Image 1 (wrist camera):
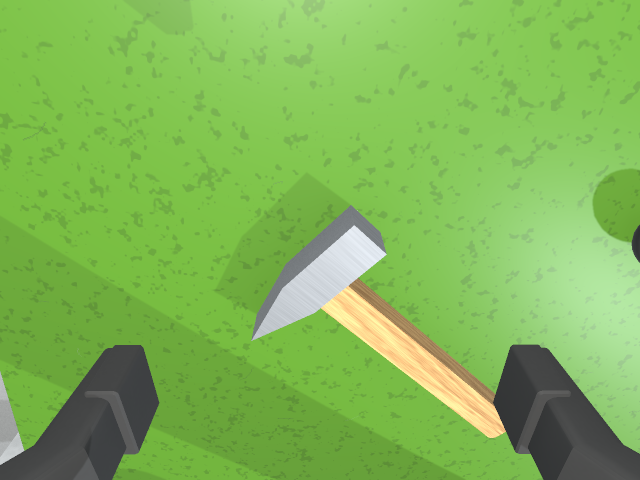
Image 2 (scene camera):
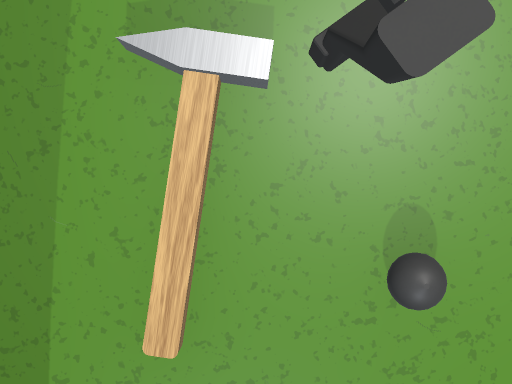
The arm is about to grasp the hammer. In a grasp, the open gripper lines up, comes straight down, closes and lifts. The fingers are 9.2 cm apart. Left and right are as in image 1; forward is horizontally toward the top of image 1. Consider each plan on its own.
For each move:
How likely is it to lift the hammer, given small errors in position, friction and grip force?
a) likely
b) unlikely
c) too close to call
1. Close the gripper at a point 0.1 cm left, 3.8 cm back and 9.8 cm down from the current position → c
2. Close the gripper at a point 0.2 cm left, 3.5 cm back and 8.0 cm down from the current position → b
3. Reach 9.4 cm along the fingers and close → b
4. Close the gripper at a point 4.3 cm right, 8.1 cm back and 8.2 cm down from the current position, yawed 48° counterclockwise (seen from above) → b
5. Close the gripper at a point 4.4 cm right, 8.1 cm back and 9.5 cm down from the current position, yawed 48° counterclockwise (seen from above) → a
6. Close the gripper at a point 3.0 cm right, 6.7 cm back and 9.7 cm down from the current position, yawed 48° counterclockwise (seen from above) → a
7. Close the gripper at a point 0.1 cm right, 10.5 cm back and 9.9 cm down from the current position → b
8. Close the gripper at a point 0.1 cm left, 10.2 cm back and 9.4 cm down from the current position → b
